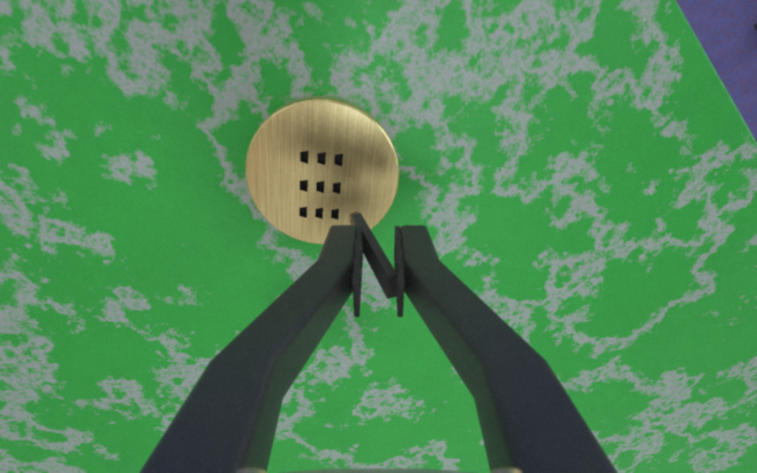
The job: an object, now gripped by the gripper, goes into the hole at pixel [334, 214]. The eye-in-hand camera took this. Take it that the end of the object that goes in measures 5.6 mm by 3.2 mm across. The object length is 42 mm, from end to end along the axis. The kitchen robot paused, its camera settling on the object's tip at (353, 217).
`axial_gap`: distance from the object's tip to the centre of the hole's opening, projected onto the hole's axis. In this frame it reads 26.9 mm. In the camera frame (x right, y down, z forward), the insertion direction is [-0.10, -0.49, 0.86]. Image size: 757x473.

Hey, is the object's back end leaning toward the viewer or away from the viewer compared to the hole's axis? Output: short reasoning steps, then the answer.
Tip at (353, 217)
30 mm back along its center line: (378, 263)
If it were straight, that would be at (356, 258)
The difference has a component of 7.3 px away from the viewer
At about 2.52 px/mm, that's 7.3 / 2.52 = 2.9 mm
Its back end leans asin(2.9 / 30) = 6° that way, so its tip points toward the viewer
Final answer: away

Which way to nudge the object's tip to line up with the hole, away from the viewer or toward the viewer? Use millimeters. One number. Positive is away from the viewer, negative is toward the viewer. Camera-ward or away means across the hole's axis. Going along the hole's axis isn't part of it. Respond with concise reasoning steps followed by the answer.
Tip at (353, 217), hole at (334, 214)
Gap along the axis ≈ 26.9 mm
Pushed straight in, it lands at (351, 191)
Its miss has a component of 22.6 px toward the viewer
Scale that way ≈ 1.96 px/mm
Offset = 22.6 / 1.96 = 11.5 mm
Final answer: 11.5

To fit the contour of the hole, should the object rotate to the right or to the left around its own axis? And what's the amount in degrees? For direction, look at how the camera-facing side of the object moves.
right, 7°
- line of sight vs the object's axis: 36°
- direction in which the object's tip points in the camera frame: [-0.34, -0.55, 0.76]
